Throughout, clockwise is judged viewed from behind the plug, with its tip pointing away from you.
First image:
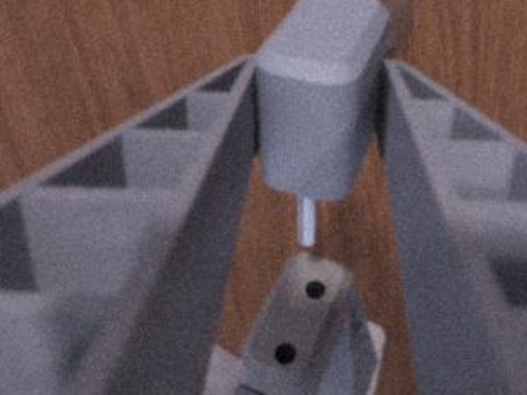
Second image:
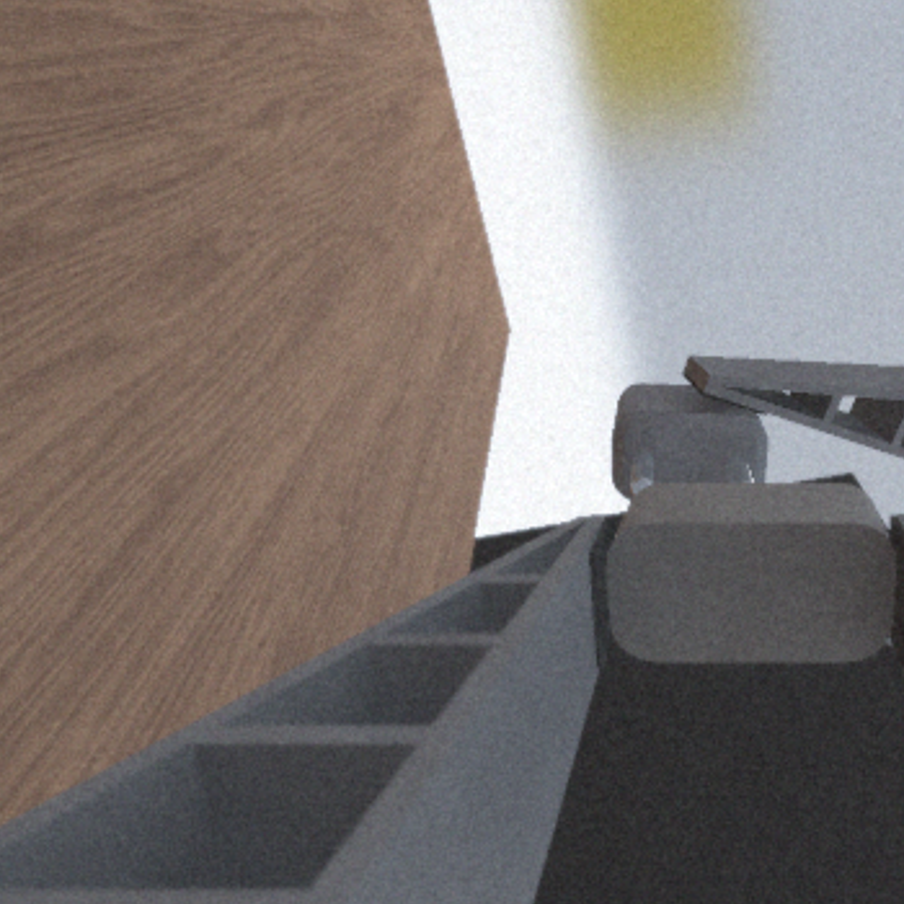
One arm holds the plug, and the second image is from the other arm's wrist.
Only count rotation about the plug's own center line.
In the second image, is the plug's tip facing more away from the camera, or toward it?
toward
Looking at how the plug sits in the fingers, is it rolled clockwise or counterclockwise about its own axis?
clockwise
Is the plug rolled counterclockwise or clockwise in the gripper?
clockwise
